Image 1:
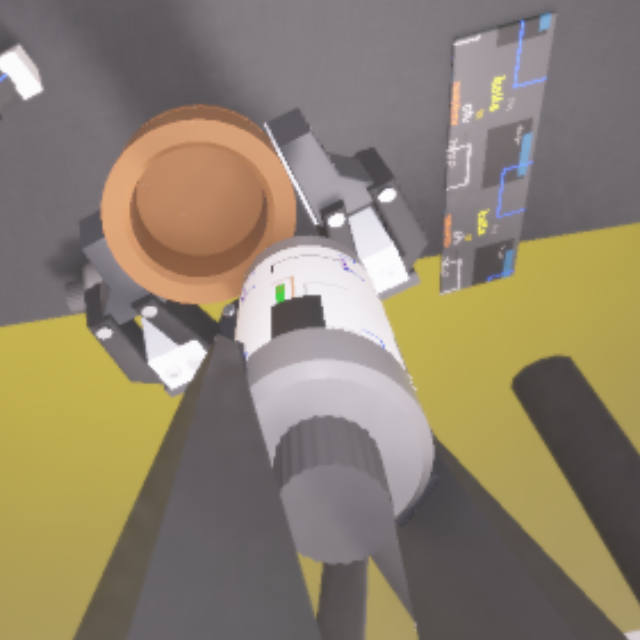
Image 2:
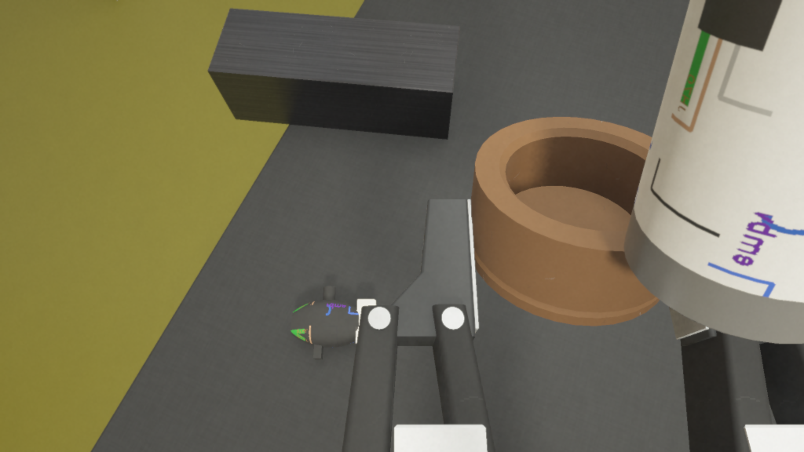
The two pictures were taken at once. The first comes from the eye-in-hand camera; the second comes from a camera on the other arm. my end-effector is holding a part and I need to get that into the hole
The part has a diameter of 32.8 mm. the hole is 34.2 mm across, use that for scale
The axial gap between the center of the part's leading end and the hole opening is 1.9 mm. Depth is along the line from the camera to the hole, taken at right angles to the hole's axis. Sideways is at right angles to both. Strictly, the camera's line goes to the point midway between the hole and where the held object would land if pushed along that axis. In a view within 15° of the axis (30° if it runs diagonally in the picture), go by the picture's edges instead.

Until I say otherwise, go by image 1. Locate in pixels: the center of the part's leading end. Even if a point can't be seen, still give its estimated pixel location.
[306, 295]
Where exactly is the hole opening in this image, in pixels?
[198, 215]
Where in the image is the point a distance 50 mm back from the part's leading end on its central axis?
[319, 401]
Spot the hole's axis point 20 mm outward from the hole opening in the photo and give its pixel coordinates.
[197, 244]
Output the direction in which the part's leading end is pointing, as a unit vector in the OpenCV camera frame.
[0.11, -0.26, 0.96]
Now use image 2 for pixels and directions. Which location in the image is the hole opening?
[586, 172]
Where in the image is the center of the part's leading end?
[728, 272]
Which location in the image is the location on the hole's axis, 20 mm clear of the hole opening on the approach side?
[613, 85]
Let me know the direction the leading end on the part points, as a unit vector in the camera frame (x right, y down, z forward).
[0.06, 0.79, 0.61]
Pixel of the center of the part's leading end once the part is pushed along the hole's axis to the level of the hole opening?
[723, 279]
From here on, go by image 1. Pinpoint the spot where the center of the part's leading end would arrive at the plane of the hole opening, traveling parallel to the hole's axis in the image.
[305, 292]
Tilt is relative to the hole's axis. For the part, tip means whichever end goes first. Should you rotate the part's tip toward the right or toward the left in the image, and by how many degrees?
Toward the left, 5°
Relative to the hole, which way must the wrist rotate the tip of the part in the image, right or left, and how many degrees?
Left, 5 degrees
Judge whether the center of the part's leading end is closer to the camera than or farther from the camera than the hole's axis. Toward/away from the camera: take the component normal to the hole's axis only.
Farther
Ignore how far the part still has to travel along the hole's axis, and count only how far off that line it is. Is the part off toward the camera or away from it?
away
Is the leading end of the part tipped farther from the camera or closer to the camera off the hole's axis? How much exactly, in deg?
Farther, 3°
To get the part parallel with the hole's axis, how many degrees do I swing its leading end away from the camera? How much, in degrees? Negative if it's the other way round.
-3
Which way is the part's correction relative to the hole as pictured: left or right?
Left
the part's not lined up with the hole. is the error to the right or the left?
to the right
